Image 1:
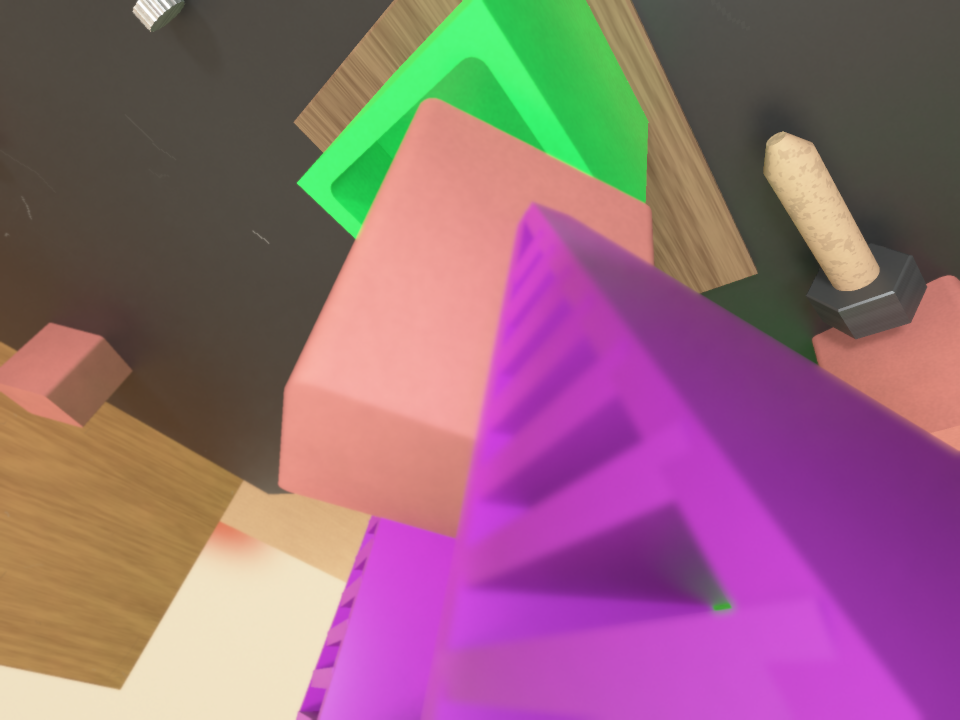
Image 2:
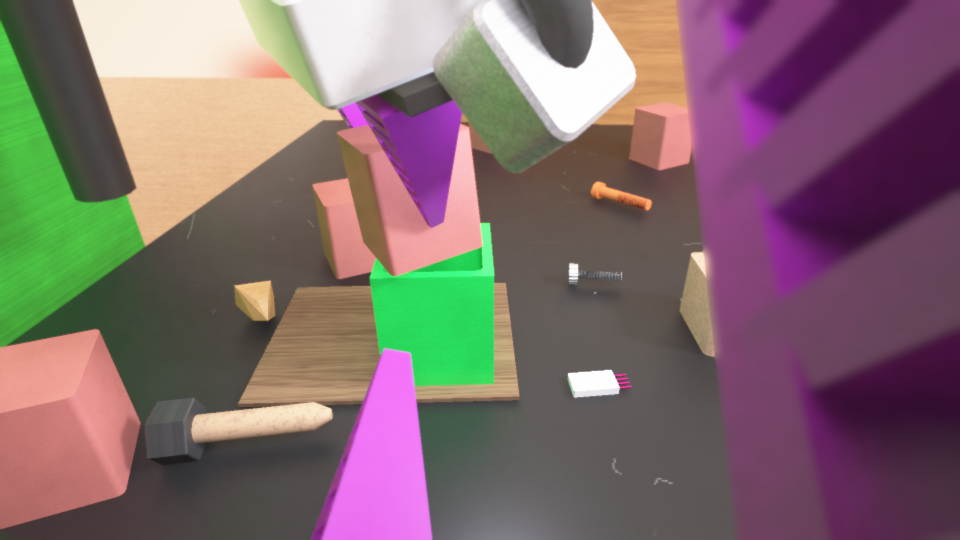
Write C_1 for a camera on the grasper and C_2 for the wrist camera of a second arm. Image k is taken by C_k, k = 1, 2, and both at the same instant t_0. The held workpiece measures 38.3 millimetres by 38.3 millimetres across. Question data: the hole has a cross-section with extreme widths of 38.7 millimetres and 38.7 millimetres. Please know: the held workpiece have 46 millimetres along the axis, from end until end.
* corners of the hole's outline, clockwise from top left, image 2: (393, 229), (480, 227), (483, 270), (381, 272)
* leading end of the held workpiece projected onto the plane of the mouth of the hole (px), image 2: (421, 254)
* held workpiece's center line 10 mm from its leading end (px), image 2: (416, 220)
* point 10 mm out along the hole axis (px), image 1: (449, 252)
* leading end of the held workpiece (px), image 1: (495, 244)
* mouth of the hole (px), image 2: (435, 248)
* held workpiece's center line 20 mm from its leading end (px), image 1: (474, 333)
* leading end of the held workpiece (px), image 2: (421, 242)
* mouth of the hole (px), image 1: (464, 218)
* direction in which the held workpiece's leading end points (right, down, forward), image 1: [0.18, -0.82, 0.54]
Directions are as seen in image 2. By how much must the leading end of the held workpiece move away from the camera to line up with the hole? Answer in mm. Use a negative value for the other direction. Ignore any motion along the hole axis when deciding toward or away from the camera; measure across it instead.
4
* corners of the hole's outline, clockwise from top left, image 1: (325, 189), (475, 47), (612, 250), (458, 319)
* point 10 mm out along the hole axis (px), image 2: (433, 226)
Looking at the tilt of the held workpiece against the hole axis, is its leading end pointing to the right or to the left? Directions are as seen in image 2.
right
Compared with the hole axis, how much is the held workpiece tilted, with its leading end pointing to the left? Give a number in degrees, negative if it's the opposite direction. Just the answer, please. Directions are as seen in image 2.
-5
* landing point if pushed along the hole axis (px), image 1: (500, 227)
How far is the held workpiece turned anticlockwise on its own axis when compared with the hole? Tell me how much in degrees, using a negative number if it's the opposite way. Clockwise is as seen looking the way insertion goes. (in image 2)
27
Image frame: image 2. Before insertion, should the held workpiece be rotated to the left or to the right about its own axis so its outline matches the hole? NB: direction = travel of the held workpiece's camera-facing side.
left
